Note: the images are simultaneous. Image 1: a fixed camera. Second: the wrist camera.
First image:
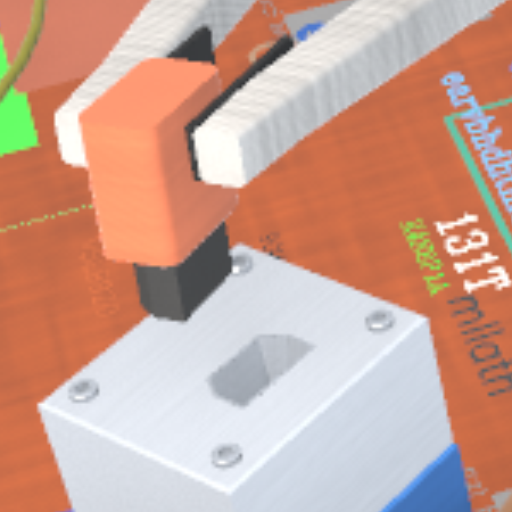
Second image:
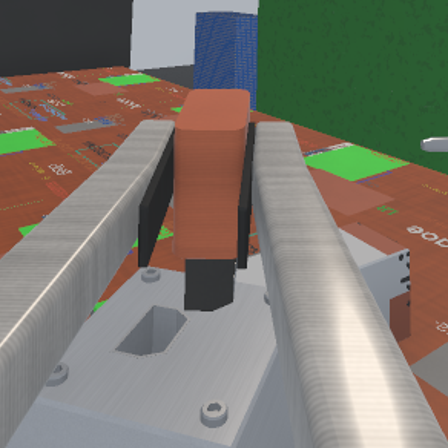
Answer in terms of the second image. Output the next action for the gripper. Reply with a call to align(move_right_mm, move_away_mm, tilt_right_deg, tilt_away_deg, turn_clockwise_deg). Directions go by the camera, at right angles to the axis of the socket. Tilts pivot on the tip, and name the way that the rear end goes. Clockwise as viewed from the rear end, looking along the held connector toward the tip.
align(-11.7, 4.8, 1, 8, 16)
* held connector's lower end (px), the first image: [184, 293]
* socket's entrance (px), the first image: [255, 367]
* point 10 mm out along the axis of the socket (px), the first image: [243, 320]
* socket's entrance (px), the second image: [155, 330]
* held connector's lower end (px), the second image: [212, 283]
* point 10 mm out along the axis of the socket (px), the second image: [157, 280]
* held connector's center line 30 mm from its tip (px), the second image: [214, 141]
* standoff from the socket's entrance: 11.0 mm
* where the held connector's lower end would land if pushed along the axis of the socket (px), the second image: [211, 341]
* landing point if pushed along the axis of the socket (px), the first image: [199, 344]
